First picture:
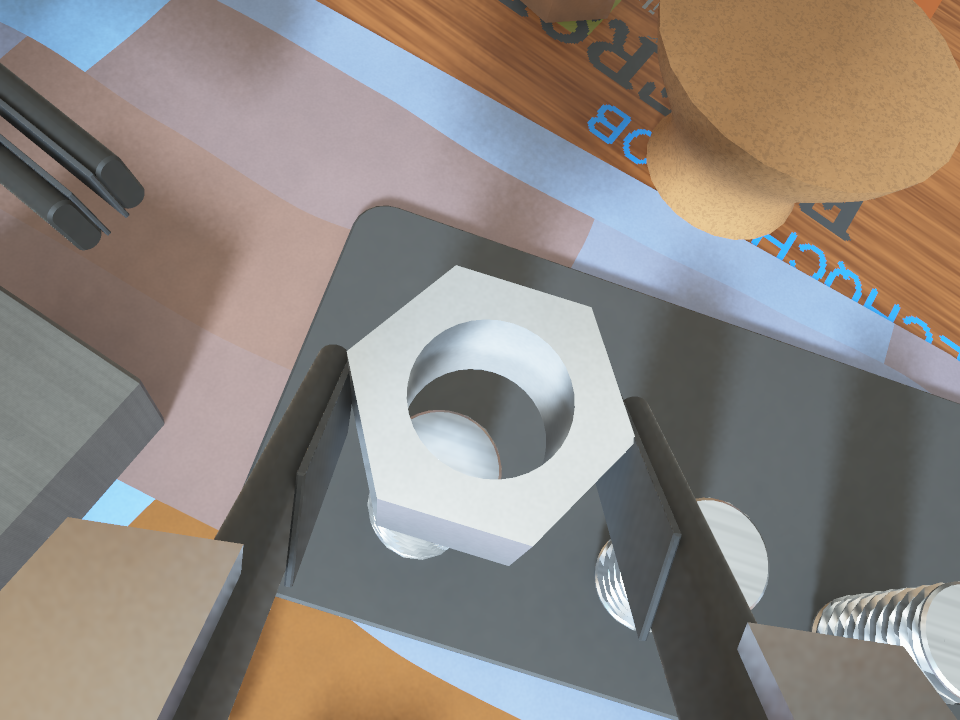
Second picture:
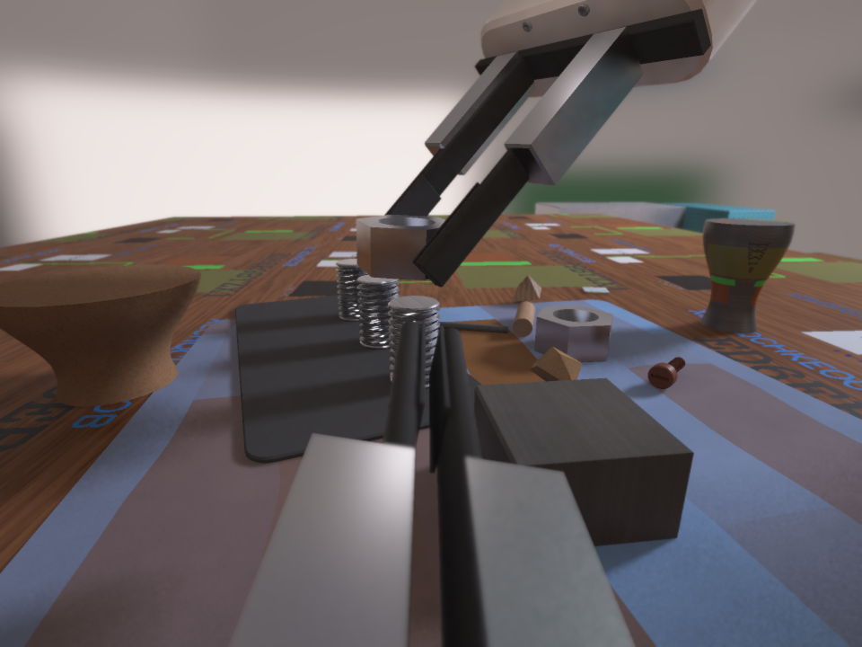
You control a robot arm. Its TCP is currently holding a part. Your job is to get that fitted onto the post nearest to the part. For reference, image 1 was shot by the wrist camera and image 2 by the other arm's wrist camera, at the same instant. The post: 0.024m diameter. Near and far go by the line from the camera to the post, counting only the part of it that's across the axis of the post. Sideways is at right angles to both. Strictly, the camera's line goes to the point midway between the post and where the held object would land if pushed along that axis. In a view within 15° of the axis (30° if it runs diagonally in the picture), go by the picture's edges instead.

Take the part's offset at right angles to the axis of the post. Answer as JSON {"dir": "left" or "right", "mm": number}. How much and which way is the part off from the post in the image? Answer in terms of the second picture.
{"dir": "left", "mm": 3.4}

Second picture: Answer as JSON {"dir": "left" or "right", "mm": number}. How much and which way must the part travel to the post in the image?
{"dir": "right", "mm": 3.4}
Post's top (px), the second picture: (413, 301)

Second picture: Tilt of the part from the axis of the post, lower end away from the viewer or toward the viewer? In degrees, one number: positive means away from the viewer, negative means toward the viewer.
3

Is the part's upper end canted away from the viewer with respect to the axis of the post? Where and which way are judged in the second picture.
No
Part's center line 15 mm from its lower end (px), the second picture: (406, 234)
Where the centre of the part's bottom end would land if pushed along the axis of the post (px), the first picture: (460, 459)
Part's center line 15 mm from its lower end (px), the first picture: (486, 408)
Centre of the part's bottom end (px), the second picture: (405, 268)
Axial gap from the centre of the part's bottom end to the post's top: 15.1 mm
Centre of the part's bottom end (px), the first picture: (474, 436)
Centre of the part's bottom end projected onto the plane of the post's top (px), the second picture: (406, 300)
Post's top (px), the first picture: (442, 467)
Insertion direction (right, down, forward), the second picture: [0.00, 0.96, 0.30]

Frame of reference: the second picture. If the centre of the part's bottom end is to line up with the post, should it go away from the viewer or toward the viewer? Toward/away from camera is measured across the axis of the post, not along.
Toward

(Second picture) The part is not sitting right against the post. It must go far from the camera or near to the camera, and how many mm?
Near to the camera, by 1.7 mm.
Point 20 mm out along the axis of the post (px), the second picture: (413, 257)
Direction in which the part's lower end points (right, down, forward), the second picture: [-0.03, 0.94, 0.34]

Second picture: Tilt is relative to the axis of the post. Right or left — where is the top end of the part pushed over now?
It is pushed over to the right.
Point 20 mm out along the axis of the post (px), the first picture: (459, 437)

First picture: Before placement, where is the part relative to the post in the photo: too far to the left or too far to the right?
It's too far to the right.
